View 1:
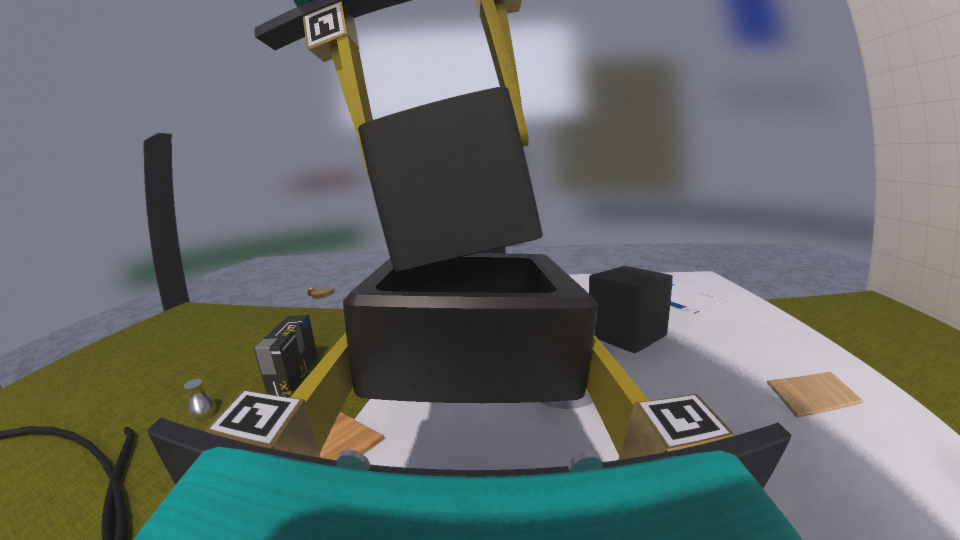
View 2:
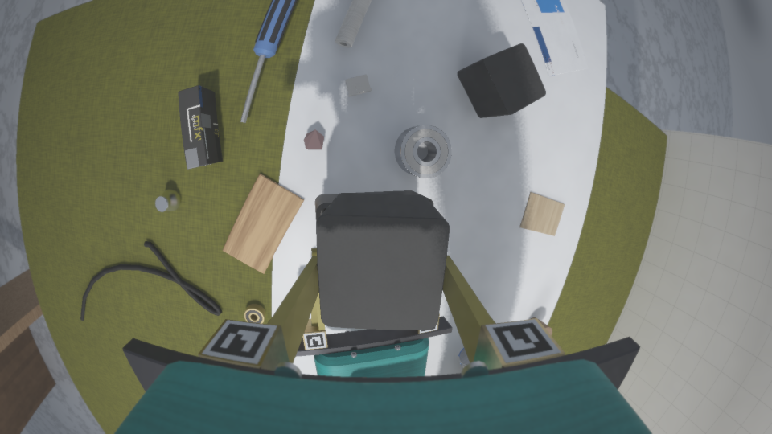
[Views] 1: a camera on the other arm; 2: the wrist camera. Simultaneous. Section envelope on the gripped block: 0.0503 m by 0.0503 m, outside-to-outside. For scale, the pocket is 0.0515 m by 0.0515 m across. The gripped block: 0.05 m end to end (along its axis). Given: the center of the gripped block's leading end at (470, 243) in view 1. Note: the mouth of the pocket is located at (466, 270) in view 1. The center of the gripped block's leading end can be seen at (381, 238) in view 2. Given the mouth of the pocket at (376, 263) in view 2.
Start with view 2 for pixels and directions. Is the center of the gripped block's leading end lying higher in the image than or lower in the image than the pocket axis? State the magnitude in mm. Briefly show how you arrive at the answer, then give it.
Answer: Leading end at (381, 238), pocket at (376, 263)
Gap along the axis ≈ 6.5 mm
Pushed straight in, it lands at (378, 235)
Its miss has a component of 28.1 px toward the top of the picture
Scale that way ≈ 1.59 px/mm
Offset = 28.1 / 1.59 = 17.7 mm
=> Higher, 17.7 mm
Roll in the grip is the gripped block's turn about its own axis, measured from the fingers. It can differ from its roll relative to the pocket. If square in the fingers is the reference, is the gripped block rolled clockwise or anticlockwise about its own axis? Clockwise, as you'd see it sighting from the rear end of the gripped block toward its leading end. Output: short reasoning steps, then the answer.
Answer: Across its leading end, its midline runs from (335, 237) to (426, 239)
Square in the fingers, that would run from (336, 238) to (426, 238)
So it's rolled about 2° clockwise
=> Clockwise
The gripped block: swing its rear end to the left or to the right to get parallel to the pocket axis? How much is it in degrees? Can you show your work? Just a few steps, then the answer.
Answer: Leading end at (381, 238)
30 mm back along its center line: (381, 259)
If it were straight, that would be at (397, 259)
The difference has a component of 15.8 px to the left
At about 2.12 px/mm, that's 15.8 / 2.12 = 7.5 mm
Its rear end leans asin(7.5 / 30) = 14° that way, so its leading end points to the right
=> Right, 14°
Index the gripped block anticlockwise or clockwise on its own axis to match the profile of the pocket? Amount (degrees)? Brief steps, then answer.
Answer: Across its leading end, its midline runs from (335, 237) to (426, 239)
Matched to the pocket, that would run from (336, 238) to (426, 238)
So it's rolled about 2° clockwise
=> Anticlockwise, 2°
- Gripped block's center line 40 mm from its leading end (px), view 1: (445, 142)
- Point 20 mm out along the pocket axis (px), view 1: (467, 211)
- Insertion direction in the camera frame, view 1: [-0.02, 0.98, 0.22]
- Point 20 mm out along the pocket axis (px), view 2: (385, 278)
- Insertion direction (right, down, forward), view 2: [-0.26, -0.25, 0.93]
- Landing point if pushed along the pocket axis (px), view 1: (469, 260)
